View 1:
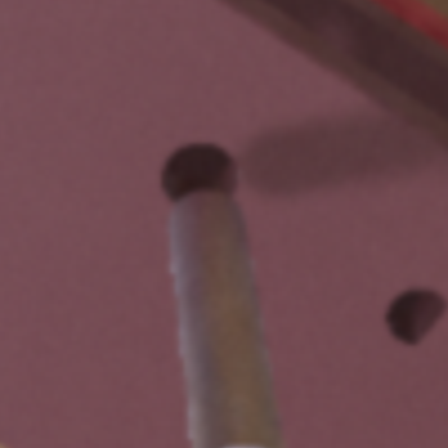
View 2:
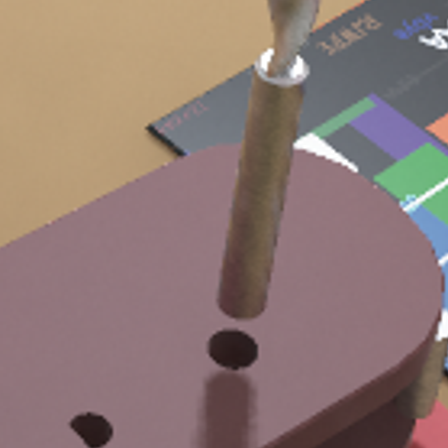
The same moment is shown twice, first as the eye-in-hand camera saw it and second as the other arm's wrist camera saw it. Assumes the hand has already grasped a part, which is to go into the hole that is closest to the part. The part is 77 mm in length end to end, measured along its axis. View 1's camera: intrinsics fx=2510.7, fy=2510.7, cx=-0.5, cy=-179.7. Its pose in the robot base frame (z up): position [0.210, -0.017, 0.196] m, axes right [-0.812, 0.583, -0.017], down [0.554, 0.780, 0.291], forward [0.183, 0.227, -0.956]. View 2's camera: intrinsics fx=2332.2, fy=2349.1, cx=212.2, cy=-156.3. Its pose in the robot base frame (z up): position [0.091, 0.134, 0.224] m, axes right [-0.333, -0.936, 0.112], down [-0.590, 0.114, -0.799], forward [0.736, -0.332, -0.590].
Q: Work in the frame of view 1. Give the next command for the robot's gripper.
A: It's lined up and straight, so push it straight in.
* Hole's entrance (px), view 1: (200, 178)
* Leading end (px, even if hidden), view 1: (206, 221)
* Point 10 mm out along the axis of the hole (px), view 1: (208, 240)
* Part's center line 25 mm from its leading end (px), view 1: (232, 405)
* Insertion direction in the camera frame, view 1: [0.02, -0.29, 0.96]
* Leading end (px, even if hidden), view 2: (240, 304)
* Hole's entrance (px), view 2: (232, 349)
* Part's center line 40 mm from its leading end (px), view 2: (289, 22)
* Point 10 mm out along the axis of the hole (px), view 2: (243, 285)
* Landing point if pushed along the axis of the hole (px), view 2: (232, 349)
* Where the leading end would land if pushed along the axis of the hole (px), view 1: (200, 178)
